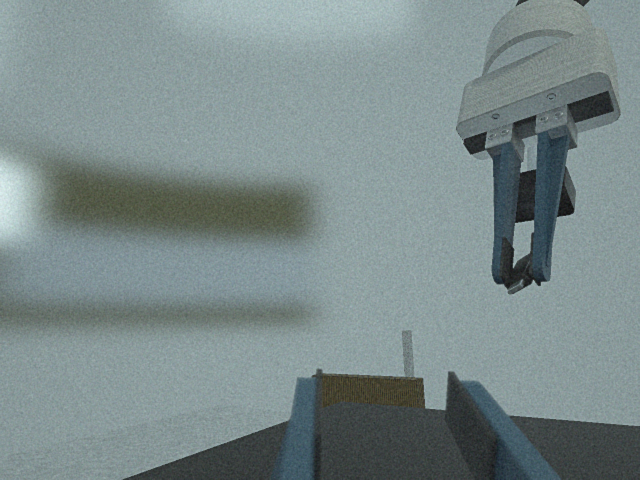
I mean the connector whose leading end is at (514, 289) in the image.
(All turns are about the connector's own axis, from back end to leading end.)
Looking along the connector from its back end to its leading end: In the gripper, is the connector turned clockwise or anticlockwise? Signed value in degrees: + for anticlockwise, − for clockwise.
-26
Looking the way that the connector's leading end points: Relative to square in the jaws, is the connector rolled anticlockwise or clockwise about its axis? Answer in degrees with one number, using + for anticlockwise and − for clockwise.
-26
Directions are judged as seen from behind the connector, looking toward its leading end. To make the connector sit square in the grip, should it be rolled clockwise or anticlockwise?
Anticlockwise
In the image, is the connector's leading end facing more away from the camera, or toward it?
Toward
